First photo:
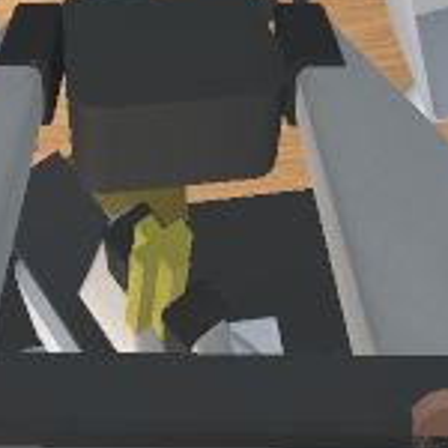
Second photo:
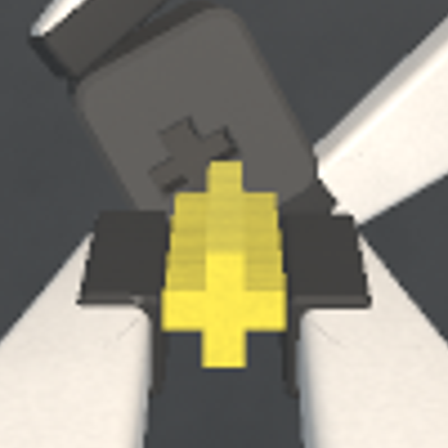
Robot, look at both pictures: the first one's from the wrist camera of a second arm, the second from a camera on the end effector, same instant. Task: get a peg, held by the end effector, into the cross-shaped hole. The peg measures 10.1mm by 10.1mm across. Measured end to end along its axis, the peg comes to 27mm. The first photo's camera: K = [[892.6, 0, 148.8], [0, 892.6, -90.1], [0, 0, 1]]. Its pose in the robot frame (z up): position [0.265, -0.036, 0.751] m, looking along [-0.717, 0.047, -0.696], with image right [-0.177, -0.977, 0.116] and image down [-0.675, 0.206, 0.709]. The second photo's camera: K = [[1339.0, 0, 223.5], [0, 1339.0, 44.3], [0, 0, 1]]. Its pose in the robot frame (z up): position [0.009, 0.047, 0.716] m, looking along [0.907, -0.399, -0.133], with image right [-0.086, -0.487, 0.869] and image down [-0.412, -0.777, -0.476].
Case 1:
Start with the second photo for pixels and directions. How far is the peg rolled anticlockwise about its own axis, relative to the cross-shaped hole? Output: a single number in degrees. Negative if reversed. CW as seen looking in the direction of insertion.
-29
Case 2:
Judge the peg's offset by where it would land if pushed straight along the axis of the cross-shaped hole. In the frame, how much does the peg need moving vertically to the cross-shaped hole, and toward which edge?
1.2 mm, toward the bottom edge
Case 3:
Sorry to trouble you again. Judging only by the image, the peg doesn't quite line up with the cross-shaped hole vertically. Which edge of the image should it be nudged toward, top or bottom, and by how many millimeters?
Bottom, 1.2 mm
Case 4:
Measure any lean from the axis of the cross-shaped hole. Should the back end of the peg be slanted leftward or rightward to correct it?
It should be slanted rightward.
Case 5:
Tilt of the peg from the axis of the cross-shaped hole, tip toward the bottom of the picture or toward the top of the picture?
up
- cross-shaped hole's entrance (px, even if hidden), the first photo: (181, 113)
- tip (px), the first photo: (162, 242)
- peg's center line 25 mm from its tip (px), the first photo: (153, 308)
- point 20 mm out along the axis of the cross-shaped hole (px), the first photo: (175, 206)
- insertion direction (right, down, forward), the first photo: [0.03, -0.85, -0.53]
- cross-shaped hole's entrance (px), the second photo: (195, 163)
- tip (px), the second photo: (225, 207)
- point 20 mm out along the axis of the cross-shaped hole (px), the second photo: (222, 199)
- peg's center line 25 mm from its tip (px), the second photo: (224, 303)
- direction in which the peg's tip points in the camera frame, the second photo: [0.00, -0.20, 0.98]
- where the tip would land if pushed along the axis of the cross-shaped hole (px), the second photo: (185, 154)
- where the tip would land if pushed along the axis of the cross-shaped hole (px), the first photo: (169, 111)
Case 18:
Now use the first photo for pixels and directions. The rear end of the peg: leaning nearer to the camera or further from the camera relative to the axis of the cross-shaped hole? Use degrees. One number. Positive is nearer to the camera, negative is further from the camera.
-11
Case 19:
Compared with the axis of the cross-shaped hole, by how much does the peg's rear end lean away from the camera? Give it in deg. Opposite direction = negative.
11
